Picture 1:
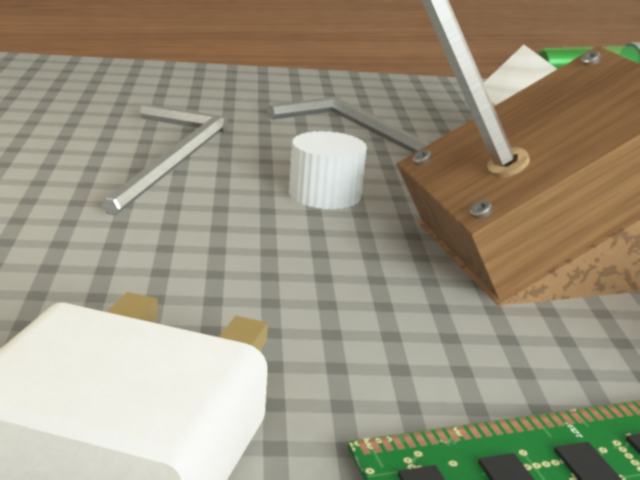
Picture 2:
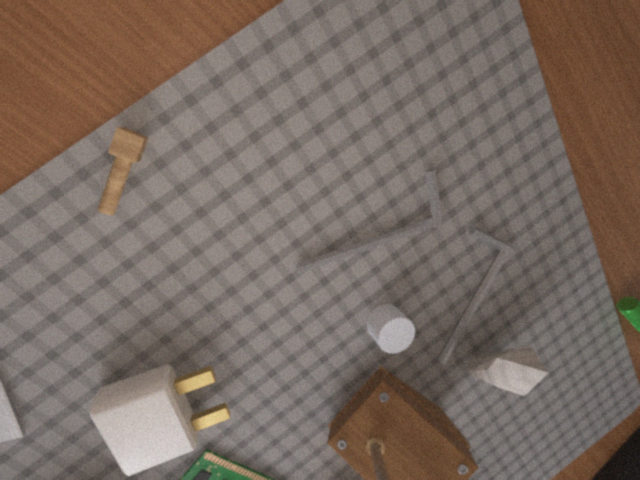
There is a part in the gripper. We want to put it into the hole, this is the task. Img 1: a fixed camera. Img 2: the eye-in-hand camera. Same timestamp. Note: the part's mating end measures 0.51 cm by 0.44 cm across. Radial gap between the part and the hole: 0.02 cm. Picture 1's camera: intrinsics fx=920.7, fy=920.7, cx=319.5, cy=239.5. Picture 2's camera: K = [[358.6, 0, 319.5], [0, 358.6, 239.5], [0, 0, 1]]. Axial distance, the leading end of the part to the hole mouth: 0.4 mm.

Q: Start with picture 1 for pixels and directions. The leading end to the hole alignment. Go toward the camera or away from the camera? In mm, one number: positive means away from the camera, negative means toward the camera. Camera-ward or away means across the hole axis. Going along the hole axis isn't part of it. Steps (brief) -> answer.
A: Picture 1: leading end at (504, 160), hole at (507, 160)
Picture 2: leading end at (374, 447), hole at (375, 447)
Let g be the gap along the axis, d the offset away from picture 1's camera, and s the offset to the right in picture 1
s ≈ -0.7 mm
In picture 1 it looks 0.2 mm out along the axis: 0.85 g + 0.53 d = 0.2
In picture 2 it looks -0.6 mm across the axis (right is positive): 0.89 d + 0.46 s = -0.6
Solving: g = 0.4 mm, d = -0.3 mm
Answer: 0.3
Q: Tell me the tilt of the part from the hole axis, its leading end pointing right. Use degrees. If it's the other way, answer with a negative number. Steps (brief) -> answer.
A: Leading end at (504, 160)
30 mm back along its center line: (453, 42)
If it were straight, that would be at (460, 46)
The difference has a component of 5.5 px left
At about 4.87 px/mm, that's 5.5 / 4.87 = 1.1 mm
Its tail end leans asin(1.1 / 30) = 2° that way, so its leading end points right
Answer: 2
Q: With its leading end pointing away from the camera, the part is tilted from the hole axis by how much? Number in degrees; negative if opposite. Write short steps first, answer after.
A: If it were straight, the part would be seen about 58° from end-on
It's seen about 66° from end-on
Its tail end leans 66 - 58 = 8° away from the camera, so its leading end points toward the camera
Answer: -8
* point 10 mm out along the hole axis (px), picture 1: (493, 123)
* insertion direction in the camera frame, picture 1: [0.41, 0.75, 0.52]
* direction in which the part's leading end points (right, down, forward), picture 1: [0.44, 0.80, 0.40]
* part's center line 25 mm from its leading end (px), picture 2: (381, 472)
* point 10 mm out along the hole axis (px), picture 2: (376, 459)
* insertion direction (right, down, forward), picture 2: [0.12, 0.05, 0.99]
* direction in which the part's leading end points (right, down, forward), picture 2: [0.03, 0.15, 0.99]
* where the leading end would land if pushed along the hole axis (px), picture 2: (374, 446)
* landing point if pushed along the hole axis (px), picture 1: (504, 161)
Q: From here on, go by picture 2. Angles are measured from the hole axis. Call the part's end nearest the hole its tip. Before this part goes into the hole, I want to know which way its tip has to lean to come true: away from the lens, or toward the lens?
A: Toward the lens
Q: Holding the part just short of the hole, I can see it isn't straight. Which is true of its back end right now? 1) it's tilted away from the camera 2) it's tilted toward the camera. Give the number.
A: 2
